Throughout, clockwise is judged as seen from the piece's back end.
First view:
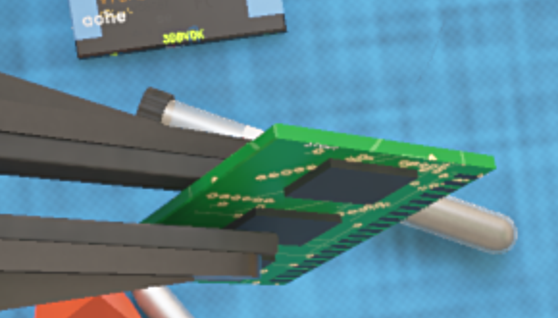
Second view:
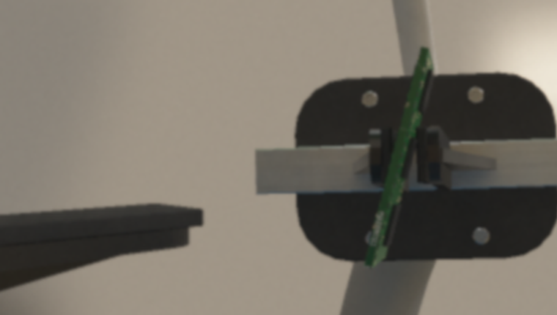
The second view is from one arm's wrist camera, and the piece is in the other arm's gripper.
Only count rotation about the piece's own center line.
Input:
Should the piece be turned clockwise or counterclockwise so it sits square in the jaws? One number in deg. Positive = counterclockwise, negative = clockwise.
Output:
-16

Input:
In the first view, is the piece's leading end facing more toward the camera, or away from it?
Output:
away

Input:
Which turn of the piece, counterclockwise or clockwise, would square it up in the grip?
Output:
clockwise
